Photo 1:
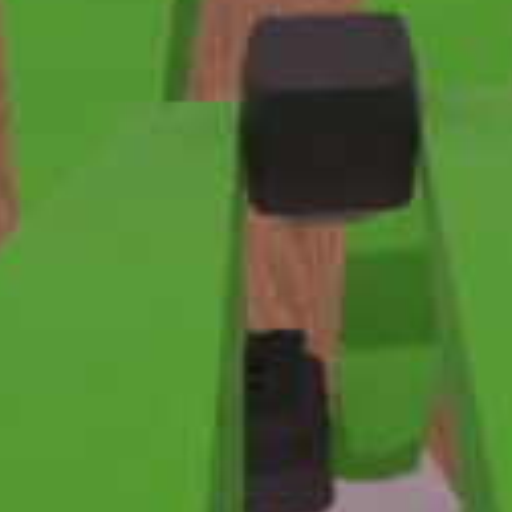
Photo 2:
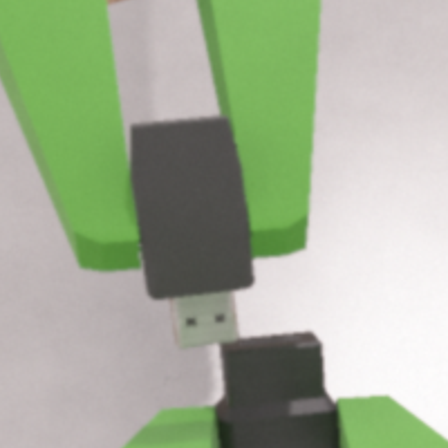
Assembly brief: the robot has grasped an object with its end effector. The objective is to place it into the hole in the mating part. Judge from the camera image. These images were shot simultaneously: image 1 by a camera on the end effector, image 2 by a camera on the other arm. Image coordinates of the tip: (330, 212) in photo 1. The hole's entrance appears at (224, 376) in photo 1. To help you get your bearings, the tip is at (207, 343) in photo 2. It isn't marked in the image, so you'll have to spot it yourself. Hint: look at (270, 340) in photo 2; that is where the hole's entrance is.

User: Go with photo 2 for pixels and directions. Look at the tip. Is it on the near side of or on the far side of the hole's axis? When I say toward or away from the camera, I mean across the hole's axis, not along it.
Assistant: near side
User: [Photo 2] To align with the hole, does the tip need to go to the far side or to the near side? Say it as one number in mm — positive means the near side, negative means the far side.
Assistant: -13.7
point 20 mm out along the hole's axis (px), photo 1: (206, 280)
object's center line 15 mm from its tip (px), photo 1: (330, 130)
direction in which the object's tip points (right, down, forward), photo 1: [-0.11, 0.45, 0.89]
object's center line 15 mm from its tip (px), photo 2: (192, 226)
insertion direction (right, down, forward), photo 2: [0.05, 0.94, 0.33]
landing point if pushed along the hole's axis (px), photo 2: (210, 369)
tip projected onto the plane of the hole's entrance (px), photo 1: (331, 229)
